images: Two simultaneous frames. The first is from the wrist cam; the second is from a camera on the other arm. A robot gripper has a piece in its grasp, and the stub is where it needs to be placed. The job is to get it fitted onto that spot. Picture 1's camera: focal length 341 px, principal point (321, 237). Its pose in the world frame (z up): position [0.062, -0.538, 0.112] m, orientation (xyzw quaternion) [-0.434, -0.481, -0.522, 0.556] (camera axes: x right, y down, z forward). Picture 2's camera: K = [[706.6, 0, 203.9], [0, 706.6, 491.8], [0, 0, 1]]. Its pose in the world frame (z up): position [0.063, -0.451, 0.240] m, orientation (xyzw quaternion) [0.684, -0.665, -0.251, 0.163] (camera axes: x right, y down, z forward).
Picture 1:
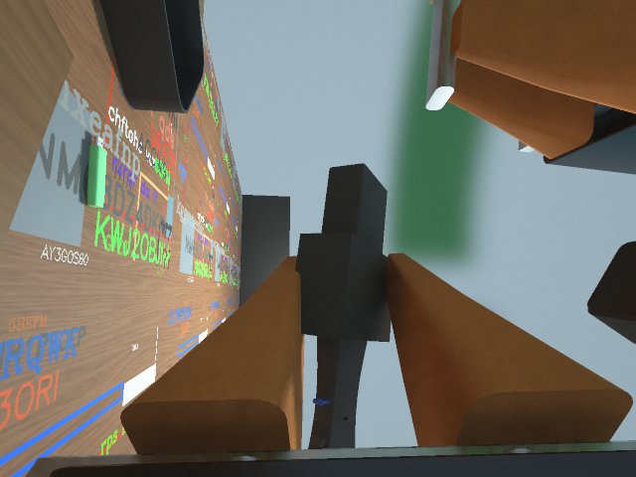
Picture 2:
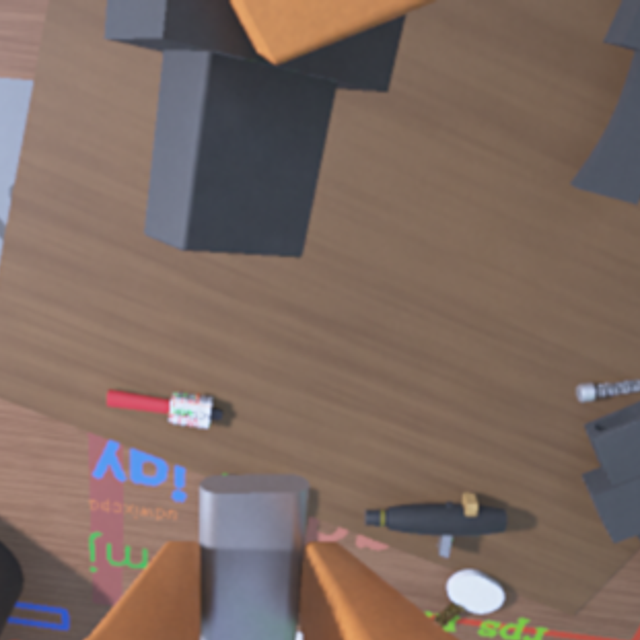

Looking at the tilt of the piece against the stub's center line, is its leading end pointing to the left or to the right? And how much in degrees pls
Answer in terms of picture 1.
0°

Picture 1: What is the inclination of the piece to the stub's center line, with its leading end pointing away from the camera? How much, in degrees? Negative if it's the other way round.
9

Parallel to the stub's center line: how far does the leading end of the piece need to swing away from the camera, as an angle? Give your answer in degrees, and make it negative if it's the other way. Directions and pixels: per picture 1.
-9

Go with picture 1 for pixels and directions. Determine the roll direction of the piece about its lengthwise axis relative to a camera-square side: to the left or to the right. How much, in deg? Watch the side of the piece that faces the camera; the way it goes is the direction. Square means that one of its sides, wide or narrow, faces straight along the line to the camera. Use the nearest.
25° left

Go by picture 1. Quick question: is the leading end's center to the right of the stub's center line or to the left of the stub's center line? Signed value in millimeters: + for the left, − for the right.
21.4

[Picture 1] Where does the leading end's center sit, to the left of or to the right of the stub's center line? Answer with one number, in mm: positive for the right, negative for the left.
-21.4

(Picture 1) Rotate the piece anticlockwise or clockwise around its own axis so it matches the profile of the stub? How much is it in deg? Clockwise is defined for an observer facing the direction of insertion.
29° clockwise

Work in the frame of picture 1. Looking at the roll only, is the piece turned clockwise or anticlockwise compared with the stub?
Anticlockwise

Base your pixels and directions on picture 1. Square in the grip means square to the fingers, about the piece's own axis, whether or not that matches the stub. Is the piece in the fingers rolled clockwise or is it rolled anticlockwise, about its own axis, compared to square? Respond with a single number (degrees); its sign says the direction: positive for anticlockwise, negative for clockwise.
28
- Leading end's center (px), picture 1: (360, 179)
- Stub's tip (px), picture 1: (439, 99)
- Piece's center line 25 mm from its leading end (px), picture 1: (351, 260)
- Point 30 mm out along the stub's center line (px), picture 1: (432, 197)
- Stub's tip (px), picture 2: (254, 483)
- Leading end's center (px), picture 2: (224, 246)
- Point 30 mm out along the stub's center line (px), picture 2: (263, 243)
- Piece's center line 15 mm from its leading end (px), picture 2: (242, 126)
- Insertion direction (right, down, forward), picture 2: [0.00, 0.88, 0.48]
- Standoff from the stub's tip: 26.1 mm
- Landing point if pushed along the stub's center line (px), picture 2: (222, 420)
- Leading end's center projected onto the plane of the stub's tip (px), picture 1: (367, 97)
